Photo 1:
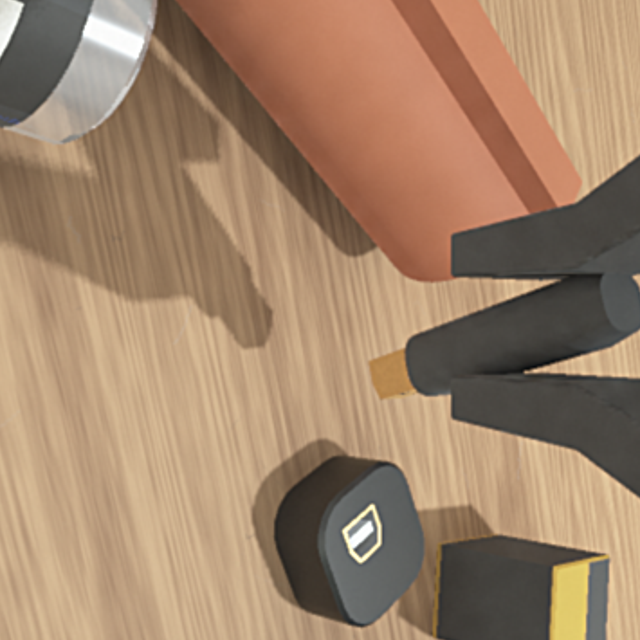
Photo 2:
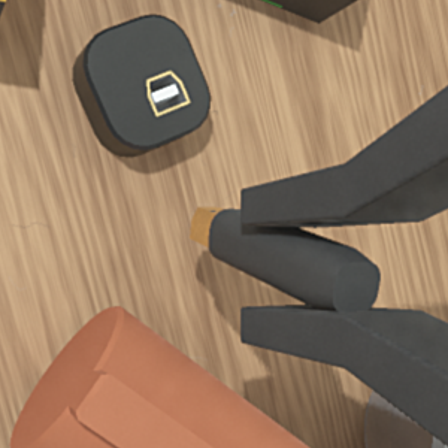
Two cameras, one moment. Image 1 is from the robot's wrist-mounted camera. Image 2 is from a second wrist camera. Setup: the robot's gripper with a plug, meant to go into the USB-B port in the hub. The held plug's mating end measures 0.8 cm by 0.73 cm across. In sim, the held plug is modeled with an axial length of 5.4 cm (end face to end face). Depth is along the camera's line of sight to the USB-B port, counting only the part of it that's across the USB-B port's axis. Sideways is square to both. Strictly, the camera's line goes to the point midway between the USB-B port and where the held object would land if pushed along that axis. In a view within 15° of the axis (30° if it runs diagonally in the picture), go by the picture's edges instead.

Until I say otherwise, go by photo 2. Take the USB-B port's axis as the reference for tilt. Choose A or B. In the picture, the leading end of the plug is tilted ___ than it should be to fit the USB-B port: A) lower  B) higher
B

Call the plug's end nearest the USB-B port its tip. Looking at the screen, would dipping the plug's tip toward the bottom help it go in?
Yes

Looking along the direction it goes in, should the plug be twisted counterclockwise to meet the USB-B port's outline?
Yes.

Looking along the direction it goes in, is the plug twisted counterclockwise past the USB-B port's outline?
No.

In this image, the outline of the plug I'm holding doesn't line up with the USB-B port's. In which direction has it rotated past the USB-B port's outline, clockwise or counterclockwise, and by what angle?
Clockwise, 25°.

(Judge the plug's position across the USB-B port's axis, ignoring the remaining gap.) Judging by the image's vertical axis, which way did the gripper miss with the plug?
Down
